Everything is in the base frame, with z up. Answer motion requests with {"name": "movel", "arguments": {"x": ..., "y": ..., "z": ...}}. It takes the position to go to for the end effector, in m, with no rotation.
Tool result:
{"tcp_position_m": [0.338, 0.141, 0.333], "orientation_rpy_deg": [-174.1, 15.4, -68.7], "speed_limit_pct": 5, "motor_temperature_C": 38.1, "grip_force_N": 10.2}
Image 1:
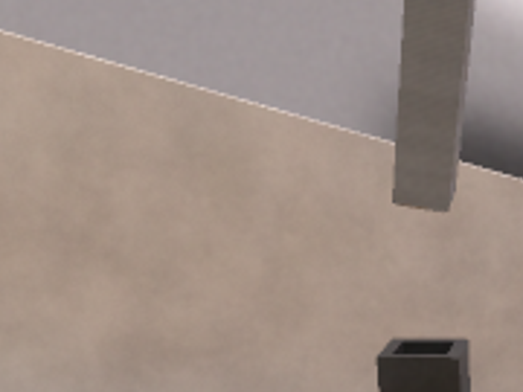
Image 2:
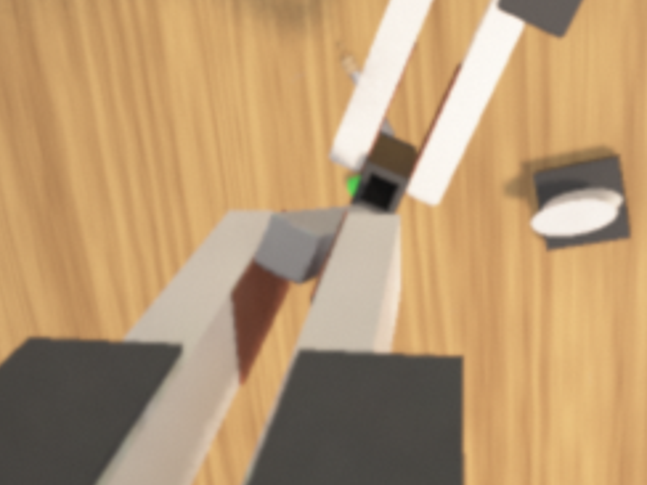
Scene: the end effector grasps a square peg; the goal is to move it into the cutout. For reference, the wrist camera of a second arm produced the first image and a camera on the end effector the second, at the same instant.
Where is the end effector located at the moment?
[0.338, 0.141, 0.333]
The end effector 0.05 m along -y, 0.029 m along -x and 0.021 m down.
{"name": "movel", "arguments": {"x": 0.309, "y": 0.091, "z": 0.312}}
